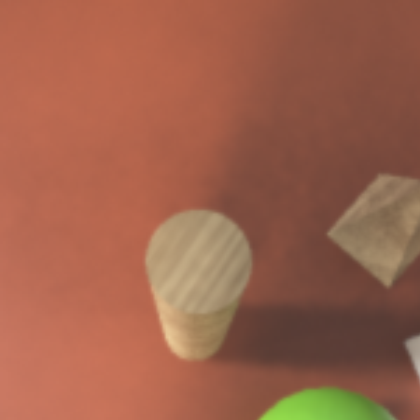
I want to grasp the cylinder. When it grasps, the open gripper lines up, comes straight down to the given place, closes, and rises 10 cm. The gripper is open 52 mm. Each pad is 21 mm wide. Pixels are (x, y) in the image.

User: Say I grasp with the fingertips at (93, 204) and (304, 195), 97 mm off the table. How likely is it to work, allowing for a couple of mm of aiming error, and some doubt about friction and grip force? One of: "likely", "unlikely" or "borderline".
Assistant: unlikely
